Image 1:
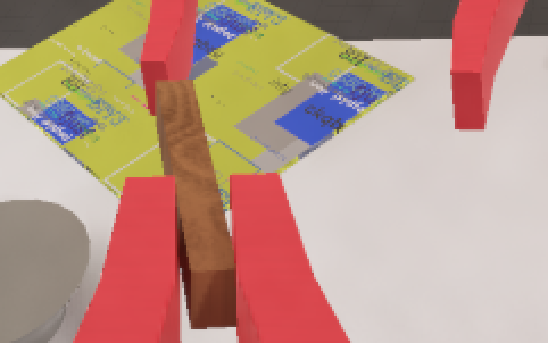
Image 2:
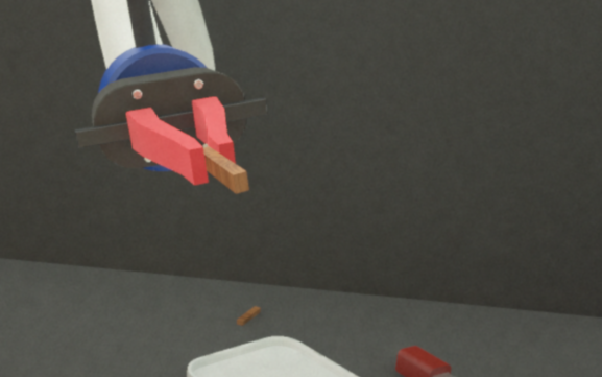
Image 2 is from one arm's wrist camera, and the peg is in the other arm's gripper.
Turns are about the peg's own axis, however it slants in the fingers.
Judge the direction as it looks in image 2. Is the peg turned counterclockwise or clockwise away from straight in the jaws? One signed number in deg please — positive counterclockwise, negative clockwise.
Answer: +2.6
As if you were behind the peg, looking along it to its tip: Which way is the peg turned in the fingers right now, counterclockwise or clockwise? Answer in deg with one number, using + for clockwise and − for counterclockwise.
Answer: +2.6
